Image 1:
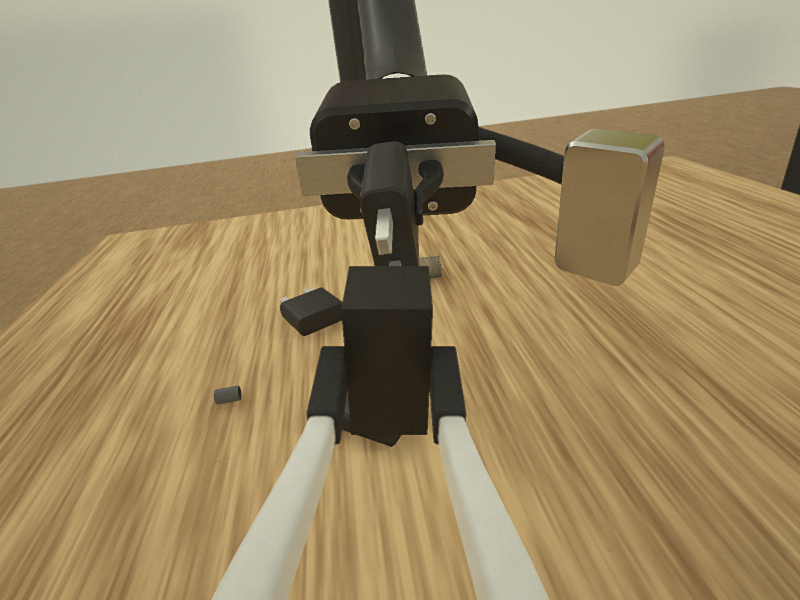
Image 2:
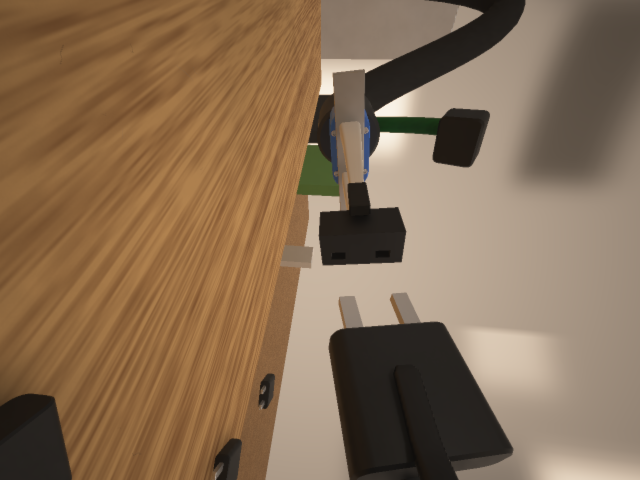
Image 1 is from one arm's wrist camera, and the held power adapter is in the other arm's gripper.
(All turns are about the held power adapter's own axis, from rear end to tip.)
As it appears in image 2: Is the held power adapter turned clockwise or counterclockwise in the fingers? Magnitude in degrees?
5.1° clockwise
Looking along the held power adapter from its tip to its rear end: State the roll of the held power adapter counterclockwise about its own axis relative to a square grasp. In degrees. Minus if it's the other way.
+5.1
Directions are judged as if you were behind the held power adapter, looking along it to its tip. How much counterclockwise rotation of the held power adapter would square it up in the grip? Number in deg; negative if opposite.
+5.1
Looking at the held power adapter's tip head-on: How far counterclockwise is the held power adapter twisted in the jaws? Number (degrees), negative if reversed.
+5.1
